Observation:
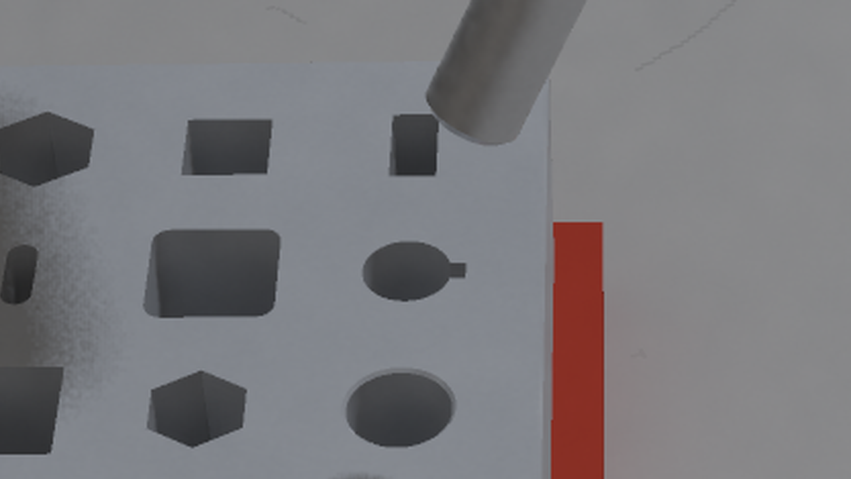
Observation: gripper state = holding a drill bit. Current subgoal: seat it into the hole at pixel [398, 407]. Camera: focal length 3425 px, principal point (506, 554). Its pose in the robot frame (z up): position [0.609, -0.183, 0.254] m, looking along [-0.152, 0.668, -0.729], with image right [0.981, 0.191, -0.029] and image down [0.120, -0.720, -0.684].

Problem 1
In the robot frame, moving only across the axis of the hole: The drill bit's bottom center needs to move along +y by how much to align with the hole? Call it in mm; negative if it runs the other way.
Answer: -1
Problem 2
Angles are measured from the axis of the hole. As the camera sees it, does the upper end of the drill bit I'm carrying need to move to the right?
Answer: No
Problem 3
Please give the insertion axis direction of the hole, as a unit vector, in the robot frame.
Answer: [0.00, 0.00, -1.00]
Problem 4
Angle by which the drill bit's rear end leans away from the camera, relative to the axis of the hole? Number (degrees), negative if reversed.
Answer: 11.4
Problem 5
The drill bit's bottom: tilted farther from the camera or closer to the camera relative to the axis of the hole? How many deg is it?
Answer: Closer, 11.4°
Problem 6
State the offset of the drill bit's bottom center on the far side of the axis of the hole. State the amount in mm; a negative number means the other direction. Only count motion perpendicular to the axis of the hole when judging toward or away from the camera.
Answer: -1
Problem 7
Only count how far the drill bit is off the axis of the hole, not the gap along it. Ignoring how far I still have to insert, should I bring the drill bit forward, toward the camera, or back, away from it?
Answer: I should bring it back.
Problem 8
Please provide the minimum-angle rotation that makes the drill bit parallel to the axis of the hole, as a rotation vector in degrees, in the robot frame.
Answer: [17, -24, 0]
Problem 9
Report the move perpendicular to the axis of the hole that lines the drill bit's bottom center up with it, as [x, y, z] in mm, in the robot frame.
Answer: [-7.4, -1.2, 0.0]
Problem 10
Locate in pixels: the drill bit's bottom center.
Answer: (467, 121)
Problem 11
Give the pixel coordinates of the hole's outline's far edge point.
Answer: (397, 370)
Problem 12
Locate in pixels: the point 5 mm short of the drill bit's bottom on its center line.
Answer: (492, 72)
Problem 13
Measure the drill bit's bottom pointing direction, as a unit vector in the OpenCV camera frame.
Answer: [-0.41, 0.75, 0.51]
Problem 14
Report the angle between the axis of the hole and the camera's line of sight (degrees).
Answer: 45.8°
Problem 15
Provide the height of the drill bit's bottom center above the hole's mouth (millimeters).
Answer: 33 mm
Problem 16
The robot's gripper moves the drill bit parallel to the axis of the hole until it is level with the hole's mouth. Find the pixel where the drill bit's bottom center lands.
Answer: (481, 407)
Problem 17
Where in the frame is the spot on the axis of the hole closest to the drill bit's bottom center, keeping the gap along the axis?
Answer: (377, 122)
